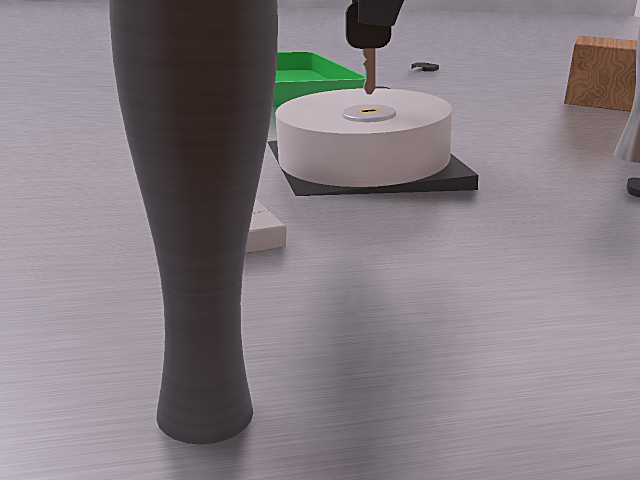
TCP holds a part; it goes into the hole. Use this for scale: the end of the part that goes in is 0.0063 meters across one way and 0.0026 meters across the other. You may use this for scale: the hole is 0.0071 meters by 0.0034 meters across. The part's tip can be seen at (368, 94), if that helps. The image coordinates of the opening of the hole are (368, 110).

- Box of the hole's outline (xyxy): [361, 109, 376, 112]
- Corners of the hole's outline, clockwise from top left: (361, 110), (374, 109), (376, 111), (362, 112)
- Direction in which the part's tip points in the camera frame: [0.02, 0.95, 0.30]
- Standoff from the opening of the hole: 8.0 mm
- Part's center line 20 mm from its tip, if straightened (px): (368, 53)
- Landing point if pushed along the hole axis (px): (369, 110)

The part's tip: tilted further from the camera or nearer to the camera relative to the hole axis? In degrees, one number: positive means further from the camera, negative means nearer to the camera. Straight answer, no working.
-7

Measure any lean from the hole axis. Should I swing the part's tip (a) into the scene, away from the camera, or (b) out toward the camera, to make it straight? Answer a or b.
a

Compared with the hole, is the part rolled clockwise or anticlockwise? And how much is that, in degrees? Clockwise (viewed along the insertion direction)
Can't tell exactly from this view: probably between 10° clockwise and 27° anticlockwise. A closer look or another angle would help.
